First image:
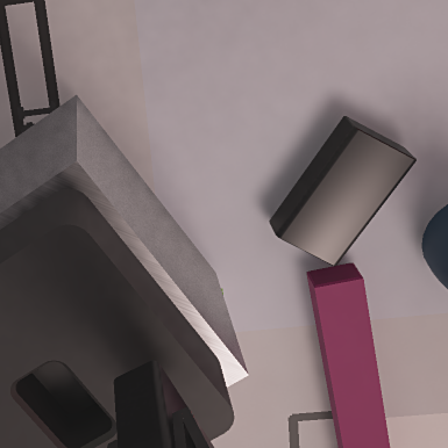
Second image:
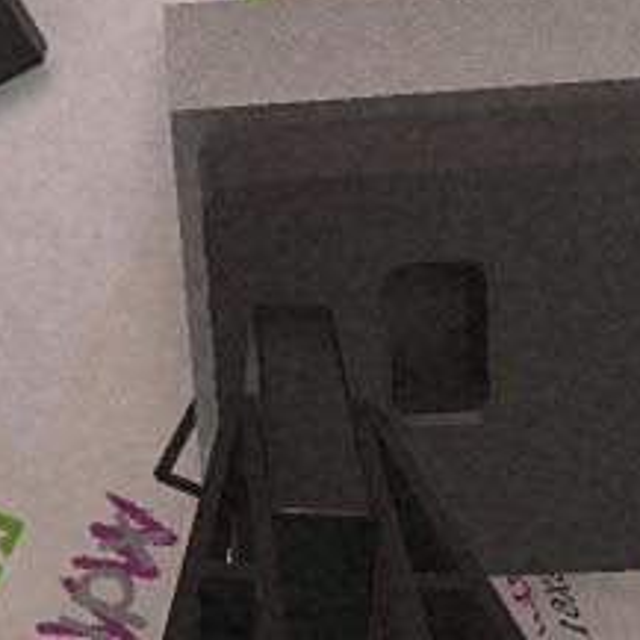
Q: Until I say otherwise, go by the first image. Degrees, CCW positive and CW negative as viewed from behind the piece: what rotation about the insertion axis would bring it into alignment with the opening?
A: 6°
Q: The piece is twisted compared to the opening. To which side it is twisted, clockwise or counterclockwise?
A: Clockwise
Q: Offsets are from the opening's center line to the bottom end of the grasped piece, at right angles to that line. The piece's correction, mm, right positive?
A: -16 mm
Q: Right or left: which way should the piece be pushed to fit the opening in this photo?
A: It should be pushed to the left.
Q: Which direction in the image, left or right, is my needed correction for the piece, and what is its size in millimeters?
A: Left, 16 mm
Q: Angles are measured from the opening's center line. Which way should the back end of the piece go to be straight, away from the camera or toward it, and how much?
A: Away from the camera, 3 degrees.
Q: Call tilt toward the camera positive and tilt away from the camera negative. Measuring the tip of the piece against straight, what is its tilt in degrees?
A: -3°
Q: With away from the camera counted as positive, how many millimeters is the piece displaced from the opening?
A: -7 mm
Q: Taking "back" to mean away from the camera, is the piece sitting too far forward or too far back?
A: too far forward
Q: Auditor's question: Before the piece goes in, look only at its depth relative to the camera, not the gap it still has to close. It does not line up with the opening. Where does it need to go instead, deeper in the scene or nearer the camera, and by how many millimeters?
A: Deeper in the scene, 7 mm
